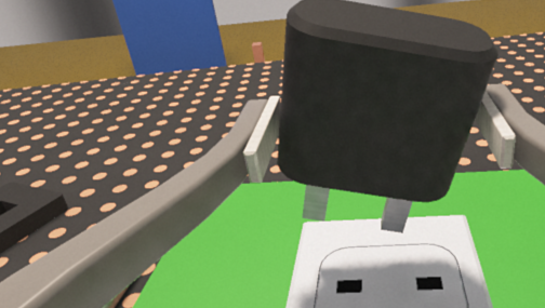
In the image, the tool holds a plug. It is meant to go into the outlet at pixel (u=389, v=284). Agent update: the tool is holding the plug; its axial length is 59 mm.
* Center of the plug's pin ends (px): (352, 221)
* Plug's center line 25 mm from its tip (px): (367, 152)
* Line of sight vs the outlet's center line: 44°
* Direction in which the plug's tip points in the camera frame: [-0.16, 0.81, 0.57]
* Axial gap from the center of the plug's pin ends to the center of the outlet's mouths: 14 mm
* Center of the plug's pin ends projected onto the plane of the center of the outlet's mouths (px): (356, 260)
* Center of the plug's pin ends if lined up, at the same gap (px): (386, 244)

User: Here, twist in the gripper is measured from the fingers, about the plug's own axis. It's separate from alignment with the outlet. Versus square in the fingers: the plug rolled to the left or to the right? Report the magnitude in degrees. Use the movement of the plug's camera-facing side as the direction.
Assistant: 3° left

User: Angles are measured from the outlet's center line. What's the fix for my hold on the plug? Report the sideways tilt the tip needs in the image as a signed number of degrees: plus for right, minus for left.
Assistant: 13°

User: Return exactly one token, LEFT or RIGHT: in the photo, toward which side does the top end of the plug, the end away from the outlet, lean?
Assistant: RIGHT

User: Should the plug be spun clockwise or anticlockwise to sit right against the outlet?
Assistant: anticlockwise

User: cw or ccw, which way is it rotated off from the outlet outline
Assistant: cw

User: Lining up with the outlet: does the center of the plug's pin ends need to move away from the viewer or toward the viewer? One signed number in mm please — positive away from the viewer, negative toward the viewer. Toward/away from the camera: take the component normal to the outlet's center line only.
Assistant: -10

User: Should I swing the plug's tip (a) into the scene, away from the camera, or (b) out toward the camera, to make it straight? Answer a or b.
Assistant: b

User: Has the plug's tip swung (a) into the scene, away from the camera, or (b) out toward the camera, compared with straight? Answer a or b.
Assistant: a

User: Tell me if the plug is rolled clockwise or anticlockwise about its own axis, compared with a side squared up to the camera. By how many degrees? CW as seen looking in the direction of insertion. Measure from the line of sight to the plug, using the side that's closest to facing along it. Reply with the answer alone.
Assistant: 5° anticlockwise
